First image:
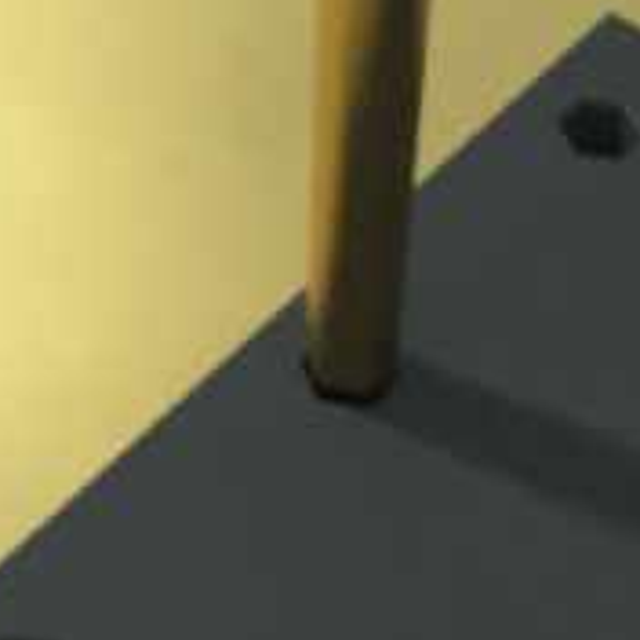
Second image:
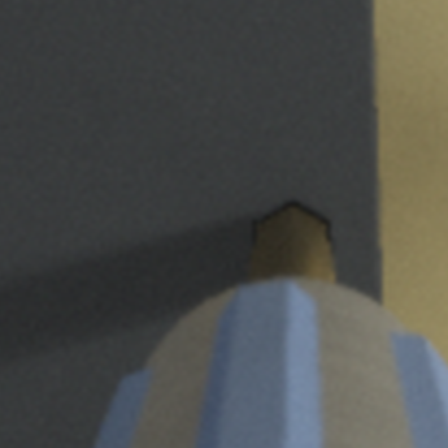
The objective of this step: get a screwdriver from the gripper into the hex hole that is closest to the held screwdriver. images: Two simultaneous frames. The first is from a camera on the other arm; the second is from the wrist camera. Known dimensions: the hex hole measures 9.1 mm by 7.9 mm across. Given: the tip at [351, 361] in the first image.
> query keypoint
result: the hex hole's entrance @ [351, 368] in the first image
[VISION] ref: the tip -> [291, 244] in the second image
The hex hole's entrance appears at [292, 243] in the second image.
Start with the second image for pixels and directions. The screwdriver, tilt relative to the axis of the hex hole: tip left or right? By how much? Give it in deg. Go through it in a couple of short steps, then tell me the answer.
Tip at [291, 244]
50 mm back along its center line: [290, 361]
If it were straight, that would be at [264, 368]
The difference has a component of 25.9 px right
At about 12.21 px/mm, that's 25.9 / 12.21 = 2.1 mm
Its rear end leans asin(2.1 / 50) = 2° that way, so its tip points left
Answer: Left, 2 degrees

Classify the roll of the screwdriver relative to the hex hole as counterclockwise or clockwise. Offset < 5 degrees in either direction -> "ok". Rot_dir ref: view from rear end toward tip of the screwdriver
ok

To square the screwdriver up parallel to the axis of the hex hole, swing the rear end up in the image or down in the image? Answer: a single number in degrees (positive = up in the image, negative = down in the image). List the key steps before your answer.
Tip at [291, 244]
50 mm back along its center line: [290, 361]
If it were straight, that would be at [264, 368]
The difference has a component of 7.1 px up in the image
At about 12.31 px/mm, that's 7.1 / 12.31 = 0.6 mm
Its rear end leans asin(0.6 / 50) = 1° that way, so its tip points down in the image
Answer: -1
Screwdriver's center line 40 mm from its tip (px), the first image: [371, 20]
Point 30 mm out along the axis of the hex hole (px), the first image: [381, 136]
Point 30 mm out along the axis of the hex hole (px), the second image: [277, 308]
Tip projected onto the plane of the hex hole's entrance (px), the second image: [292, 241]
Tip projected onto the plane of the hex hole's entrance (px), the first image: [350, 369]
